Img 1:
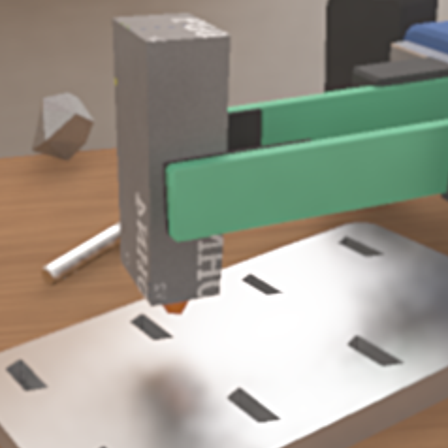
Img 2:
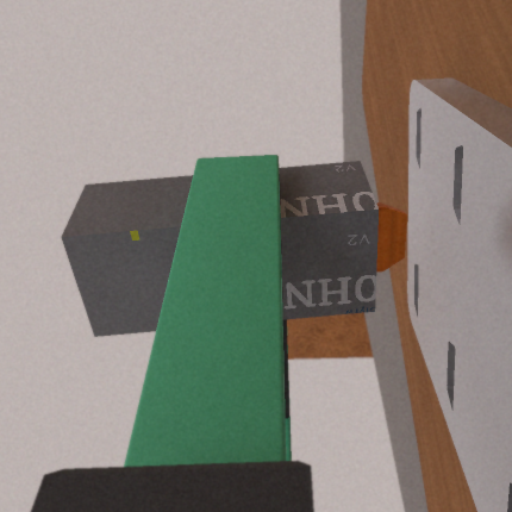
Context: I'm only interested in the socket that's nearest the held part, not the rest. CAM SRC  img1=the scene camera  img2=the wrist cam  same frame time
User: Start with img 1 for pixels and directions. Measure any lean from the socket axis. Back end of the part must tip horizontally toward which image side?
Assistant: Left
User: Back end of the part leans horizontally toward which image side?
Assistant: Right
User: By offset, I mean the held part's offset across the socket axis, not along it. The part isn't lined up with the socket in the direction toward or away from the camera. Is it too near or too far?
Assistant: Too near
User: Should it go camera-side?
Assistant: No.
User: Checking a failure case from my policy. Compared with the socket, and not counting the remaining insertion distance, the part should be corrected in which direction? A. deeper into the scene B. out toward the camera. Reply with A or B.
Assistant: A
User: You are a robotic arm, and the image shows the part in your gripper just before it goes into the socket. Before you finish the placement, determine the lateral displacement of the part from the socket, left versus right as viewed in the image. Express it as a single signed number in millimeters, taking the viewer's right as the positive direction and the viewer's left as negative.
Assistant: +6 mm
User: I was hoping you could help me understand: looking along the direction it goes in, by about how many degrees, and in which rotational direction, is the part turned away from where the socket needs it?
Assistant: 13.7° clockwise
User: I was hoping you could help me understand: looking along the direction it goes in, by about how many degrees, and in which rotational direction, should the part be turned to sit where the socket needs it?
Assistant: 13.7° counterclockwise
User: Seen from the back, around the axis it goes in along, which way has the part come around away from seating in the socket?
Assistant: Clockwise
